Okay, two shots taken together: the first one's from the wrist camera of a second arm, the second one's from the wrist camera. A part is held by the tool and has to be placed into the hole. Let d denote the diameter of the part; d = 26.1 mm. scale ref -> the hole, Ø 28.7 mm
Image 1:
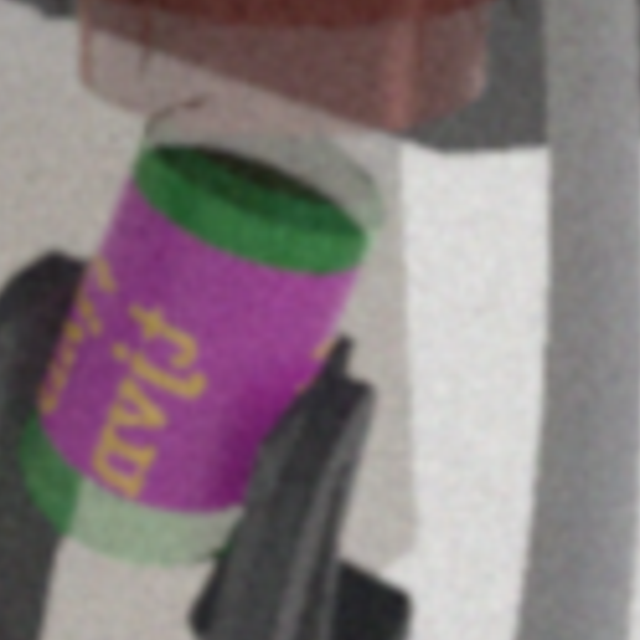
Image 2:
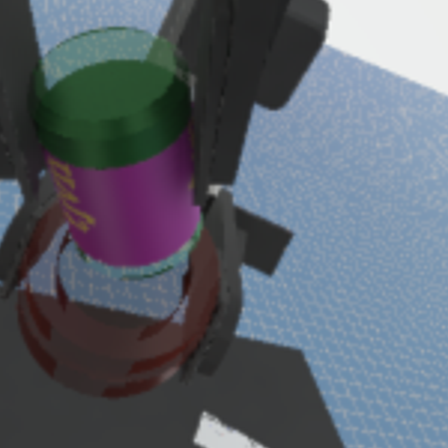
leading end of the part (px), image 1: (274, 149)
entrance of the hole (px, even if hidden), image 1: (283, 68)
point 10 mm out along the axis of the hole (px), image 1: (279, 158)
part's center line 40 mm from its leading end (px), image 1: (140, 474)
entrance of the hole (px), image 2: (126, 262)
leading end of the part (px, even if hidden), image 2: (138, 230)
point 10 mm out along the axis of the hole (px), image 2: (134, 241)
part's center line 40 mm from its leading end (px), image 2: (106, 79)
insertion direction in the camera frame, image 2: [-0.19, 0.53, 0.82]
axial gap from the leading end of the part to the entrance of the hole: 8 mm
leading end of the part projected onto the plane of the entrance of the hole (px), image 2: (131, 246)
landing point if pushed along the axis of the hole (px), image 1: (277, 79)
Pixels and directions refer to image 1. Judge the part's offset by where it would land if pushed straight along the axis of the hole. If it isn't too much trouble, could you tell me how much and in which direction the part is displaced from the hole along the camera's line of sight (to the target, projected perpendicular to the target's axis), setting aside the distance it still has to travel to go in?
4 mm toward the camera
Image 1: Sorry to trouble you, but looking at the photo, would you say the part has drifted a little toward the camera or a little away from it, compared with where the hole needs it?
toward
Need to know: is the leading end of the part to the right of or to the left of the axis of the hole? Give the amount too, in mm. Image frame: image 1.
left, 1 mm
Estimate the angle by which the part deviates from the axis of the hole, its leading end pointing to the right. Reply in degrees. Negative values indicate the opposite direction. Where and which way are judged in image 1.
19
